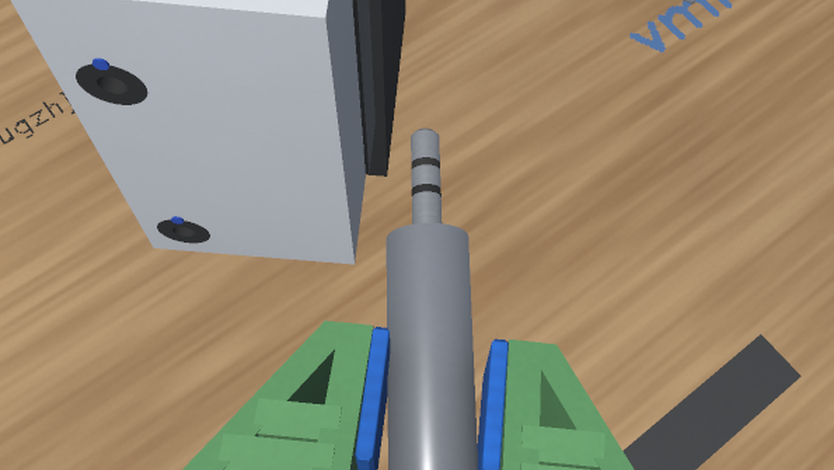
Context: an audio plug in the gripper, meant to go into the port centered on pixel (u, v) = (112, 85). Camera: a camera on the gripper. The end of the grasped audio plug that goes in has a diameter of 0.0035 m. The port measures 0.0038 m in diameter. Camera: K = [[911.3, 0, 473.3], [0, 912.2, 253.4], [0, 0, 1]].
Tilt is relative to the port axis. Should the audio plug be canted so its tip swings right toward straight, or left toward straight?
Right
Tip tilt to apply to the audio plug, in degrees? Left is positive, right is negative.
-7°
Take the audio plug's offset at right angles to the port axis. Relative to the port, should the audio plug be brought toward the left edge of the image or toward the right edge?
It should be brought toward the left edge.
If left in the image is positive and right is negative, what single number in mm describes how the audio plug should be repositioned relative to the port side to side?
+39 mm
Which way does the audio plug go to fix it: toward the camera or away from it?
Away from the camera, 15 mm.
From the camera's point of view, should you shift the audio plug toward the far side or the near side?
The far side
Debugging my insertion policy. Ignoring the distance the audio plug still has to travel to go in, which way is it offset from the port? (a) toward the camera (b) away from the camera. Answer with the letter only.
a
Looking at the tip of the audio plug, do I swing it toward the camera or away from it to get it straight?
Away
